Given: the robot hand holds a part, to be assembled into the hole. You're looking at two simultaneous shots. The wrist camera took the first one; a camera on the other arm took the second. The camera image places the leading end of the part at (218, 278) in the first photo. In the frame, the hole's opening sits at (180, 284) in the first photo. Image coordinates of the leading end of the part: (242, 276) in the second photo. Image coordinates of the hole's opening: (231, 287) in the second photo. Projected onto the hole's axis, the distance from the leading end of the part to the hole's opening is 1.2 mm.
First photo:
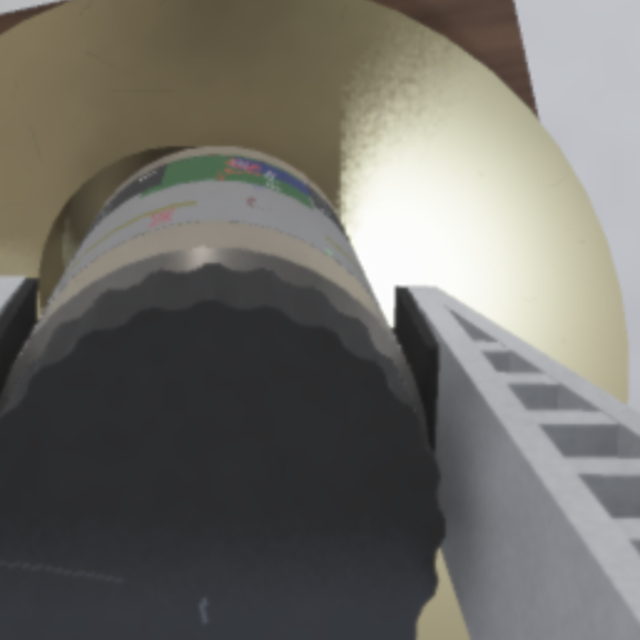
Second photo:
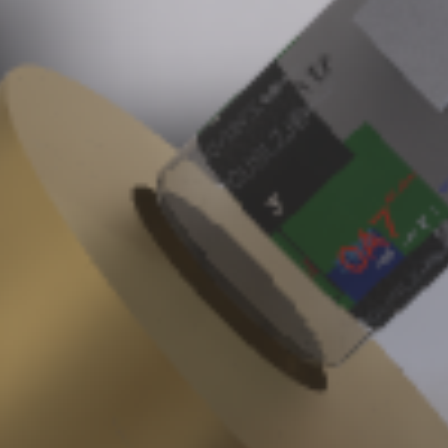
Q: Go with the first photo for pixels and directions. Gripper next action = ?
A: Move the part 6 mm left and 1 mm down in the image. Then push it straight in.

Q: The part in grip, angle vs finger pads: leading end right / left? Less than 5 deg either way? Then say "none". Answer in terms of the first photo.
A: none
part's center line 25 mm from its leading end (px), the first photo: (216, 329)
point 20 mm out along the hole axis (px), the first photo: (173, 323)
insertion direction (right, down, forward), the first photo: [-0.08, -0.06, 1.00]
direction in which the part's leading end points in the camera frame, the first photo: [-0.08, -0.06, 1.00]
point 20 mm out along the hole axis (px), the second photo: (328, 195)
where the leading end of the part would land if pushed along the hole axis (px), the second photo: (236, 281)
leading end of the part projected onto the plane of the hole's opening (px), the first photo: (218, 276)

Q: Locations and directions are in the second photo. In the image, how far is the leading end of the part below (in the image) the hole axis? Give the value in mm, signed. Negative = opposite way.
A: 0

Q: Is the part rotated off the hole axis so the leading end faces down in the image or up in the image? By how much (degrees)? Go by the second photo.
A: 0.0 deg
